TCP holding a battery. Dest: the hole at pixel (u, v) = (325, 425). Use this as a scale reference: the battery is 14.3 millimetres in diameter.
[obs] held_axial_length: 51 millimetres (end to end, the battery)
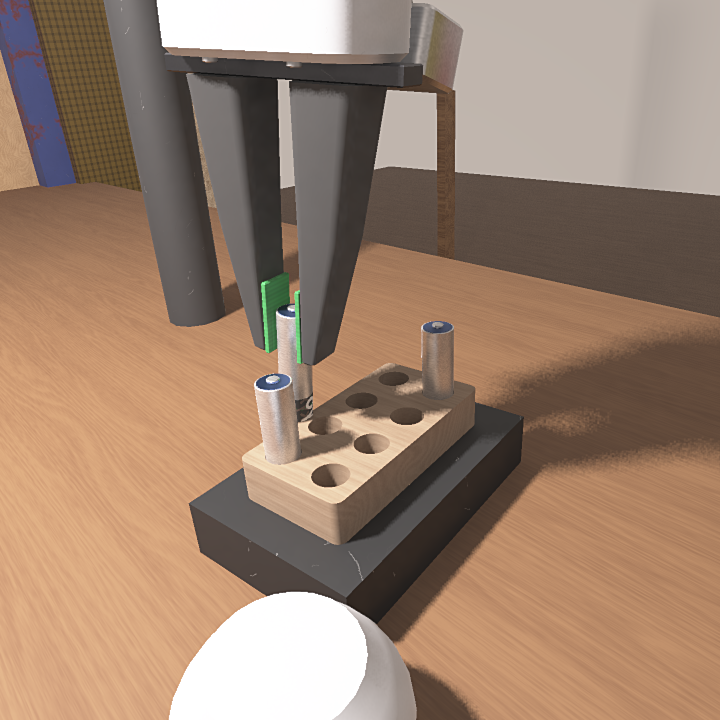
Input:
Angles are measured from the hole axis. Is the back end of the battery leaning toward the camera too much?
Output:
Yes
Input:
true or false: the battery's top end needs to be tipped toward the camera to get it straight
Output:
false
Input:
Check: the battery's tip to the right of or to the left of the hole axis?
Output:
Left
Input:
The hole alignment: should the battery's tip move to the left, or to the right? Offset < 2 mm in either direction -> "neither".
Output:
Right
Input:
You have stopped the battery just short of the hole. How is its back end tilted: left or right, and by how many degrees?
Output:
Right, 5°
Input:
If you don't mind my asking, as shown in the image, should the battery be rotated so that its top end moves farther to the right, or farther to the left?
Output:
Its top end should move 5° farther to the left.
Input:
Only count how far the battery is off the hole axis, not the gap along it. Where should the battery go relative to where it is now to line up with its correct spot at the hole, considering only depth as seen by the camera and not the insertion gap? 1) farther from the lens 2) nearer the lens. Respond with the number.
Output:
2
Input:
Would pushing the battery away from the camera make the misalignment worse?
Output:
Yes
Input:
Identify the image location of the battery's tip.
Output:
(296, 413)
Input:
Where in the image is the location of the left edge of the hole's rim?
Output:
(307, 427)
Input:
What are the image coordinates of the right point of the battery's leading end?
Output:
(313, 412)
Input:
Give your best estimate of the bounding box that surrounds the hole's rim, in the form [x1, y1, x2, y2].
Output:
[308, 416, 342, 434]
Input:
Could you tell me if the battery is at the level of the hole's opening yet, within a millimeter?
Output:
Yes
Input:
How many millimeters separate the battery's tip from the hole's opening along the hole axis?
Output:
0.8 mm
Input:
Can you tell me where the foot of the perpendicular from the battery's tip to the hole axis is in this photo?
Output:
(324, 423)
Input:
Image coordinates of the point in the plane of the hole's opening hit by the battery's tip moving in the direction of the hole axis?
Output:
(297, 415)
